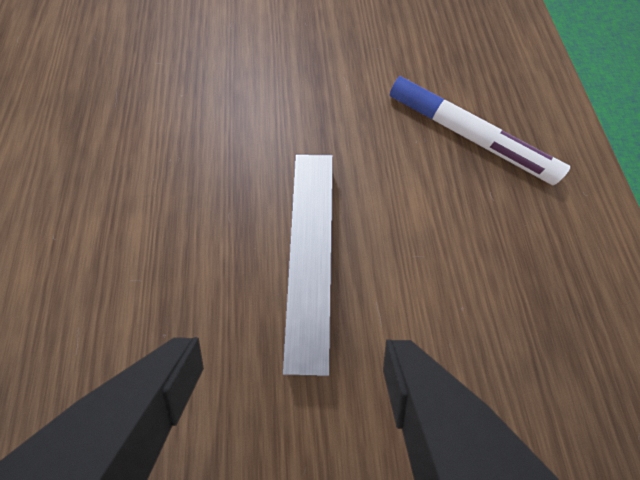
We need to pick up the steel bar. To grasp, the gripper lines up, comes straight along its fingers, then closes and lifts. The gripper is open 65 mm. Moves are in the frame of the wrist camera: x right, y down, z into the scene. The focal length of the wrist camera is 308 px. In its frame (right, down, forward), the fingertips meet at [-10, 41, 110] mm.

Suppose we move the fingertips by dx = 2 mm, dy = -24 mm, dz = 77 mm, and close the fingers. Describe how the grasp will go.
It's held firmly, and lifts cleanly.
